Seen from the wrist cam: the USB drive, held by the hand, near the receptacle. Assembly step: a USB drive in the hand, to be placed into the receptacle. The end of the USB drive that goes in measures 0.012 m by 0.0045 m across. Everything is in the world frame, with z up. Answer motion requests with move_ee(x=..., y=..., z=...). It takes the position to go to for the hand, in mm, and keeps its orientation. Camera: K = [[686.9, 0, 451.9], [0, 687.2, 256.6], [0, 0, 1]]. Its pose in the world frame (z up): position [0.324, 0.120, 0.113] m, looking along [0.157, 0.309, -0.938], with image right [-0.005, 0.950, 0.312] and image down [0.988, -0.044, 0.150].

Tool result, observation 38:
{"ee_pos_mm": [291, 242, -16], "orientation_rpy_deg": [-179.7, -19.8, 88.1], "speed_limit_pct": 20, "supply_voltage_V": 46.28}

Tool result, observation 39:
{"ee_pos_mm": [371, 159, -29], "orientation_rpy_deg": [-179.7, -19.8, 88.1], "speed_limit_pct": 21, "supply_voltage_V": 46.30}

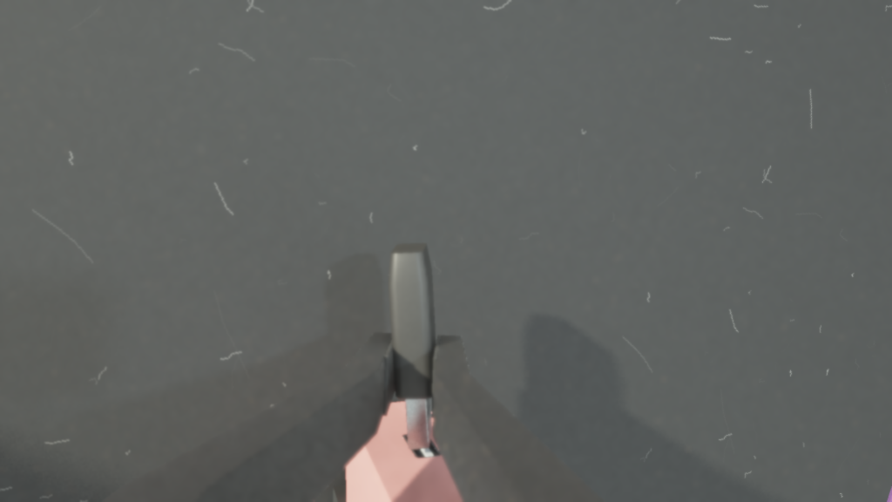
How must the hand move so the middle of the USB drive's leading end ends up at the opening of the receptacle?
move_ee(x=373, y=159, z=-29)

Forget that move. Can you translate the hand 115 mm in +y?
move_ee(x=371, y=274, z=-29)
